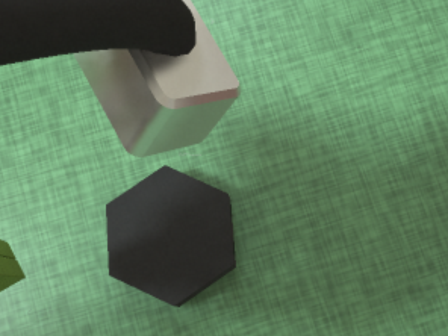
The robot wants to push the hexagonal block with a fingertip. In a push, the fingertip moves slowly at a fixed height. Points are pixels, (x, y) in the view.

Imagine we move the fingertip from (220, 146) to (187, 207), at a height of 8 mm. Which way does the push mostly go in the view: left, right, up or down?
down

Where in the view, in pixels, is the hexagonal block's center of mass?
(172, 236)

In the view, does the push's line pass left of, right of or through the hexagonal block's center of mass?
Through it

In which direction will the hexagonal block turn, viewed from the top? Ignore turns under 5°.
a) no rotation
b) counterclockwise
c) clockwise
a
